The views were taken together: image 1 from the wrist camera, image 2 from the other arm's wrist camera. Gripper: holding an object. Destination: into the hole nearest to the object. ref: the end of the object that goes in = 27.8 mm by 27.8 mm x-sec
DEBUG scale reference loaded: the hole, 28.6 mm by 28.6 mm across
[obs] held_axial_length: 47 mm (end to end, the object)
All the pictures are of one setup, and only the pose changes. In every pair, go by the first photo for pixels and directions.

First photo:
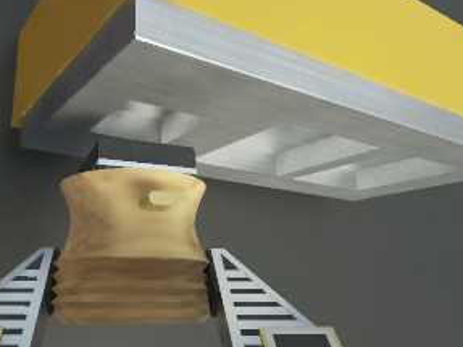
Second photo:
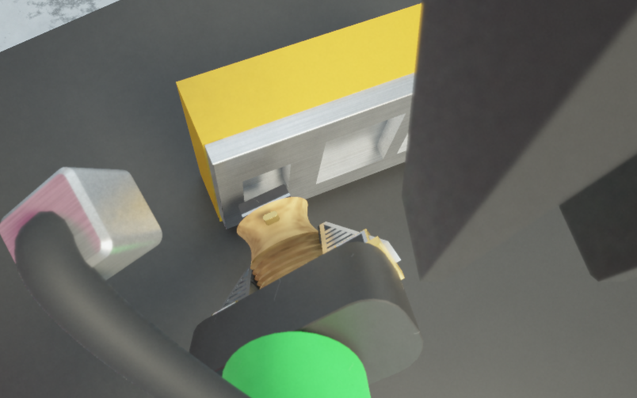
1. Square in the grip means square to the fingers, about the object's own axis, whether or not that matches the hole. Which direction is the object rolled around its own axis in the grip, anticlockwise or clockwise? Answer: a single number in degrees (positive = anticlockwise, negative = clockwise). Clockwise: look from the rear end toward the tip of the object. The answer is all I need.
-18

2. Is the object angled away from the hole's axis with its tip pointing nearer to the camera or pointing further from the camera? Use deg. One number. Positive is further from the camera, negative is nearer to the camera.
2

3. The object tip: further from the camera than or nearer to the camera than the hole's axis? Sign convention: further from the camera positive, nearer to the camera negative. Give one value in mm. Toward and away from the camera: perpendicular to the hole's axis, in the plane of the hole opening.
-2.4

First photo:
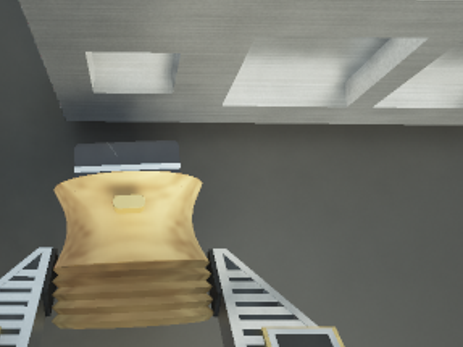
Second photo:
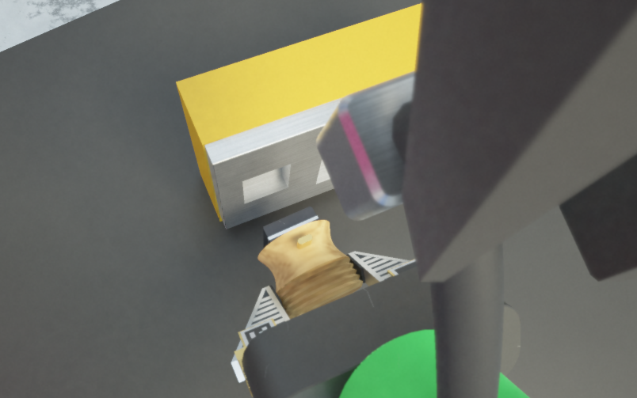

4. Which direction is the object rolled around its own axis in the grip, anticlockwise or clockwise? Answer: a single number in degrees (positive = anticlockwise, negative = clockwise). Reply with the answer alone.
0

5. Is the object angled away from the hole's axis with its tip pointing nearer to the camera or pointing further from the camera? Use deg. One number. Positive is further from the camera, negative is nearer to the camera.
0

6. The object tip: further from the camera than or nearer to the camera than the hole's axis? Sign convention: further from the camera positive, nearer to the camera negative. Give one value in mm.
-6.6
